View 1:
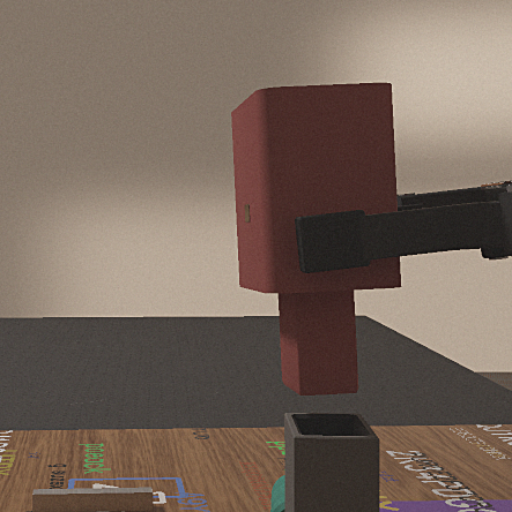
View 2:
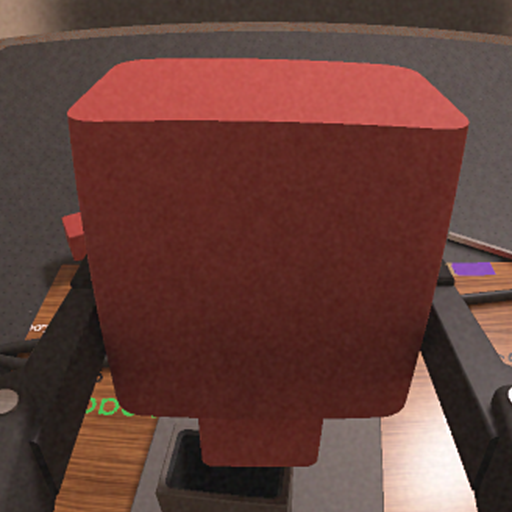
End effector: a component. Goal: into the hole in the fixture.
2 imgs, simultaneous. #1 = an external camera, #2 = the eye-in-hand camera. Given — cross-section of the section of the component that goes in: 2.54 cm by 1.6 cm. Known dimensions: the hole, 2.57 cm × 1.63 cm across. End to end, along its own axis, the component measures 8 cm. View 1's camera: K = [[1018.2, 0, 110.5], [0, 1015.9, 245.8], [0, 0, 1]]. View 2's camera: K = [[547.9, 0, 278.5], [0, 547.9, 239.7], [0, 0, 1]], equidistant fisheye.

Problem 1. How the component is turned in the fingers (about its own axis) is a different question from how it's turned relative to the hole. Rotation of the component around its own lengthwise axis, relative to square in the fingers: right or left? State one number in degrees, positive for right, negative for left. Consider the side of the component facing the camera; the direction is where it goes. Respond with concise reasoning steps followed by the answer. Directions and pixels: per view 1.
Across its tip, its midline runs from (291, 389) to (346, 386)
Square in the fingers, that would run from (291, 389) to (346, 386)
So it's rolled about 0°
Answer: 0
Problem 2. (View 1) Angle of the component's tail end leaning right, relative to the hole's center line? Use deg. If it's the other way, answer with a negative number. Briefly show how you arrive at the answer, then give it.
Tip at (319, 388)
50 mm back along its center line: (310, 208)
If it were straight, that would be at (318, 208)
The difference has a component of 8.1 px left
At about 3.68 px/mm, that's 8.1 / 3.68 = 2.2 mm
Its tail end leans asin(2.2 / 50) = 3° that way, so its tip points right
Answer: -3
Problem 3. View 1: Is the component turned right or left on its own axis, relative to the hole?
Right
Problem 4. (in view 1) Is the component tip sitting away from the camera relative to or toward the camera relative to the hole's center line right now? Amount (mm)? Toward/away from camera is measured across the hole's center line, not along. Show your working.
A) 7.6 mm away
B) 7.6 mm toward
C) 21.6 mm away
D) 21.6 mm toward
View 1: tip at (319, 388), hole at (329, 424)
View 2: tip at (259, 440), hole at (227, 463)
Let g be the gap along the axis, d the offset away from view 1's camera, and s the offset to the right in view 1
s ≈ -2.7 mm
In view 1 it looks 9.8 mm out along the axis: 0.98 g + 0.21 d = 9.8
In view 2 it looks 8.1 mm across the axis (right is positive): 0.93 d - 0.37 s = 8.1
Solving: g = 8.4 mm, d = 7.6 mm
Answer: A
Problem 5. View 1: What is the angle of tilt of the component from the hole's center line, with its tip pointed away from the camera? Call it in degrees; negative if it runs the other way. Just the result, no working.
-2
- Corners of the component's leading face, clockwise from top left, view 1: (283, 383), (335, 381), (358, 393), (301, 396)
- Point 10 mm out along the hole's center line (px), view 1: (329, 387)
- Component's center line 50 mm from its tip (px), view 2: (263, 257)
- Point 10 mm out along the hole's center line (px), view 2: (223, 439)
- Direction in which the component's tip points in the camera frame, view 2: [-0.04, 0.86, 0.51]
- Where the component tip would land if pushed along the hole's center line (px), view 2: (260, 460)
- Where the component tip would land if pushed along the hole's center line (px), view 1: (319, 418)
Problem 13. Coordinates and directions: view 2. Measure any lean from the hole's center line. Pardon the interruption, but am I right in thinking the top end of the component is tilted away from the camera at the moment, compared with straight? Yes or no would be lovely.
Yes
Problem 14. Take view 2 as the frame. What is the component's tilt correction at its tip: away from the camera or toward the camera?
The tip needs 2° away from the camera.
